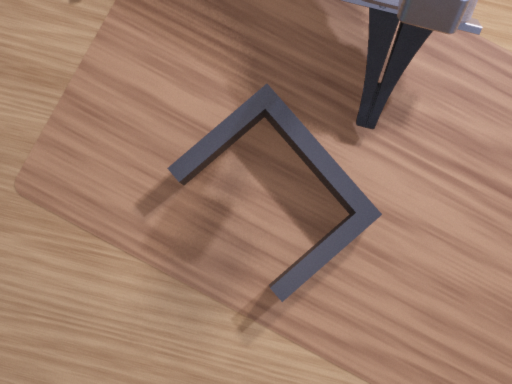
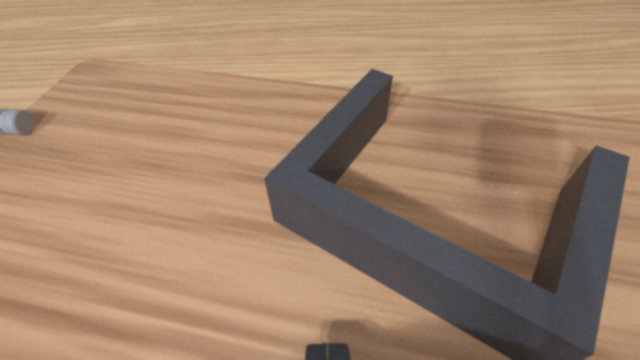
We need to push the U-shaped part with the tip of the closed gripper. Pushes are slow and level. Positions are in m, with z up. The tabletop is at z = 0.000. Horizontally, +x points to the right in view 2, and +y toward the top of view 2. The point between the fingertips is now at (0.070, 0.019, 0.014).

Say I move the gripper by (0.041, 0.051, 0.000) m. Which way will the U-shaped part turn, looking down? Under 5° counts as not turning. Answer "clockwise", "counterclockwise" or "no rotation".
no rotation
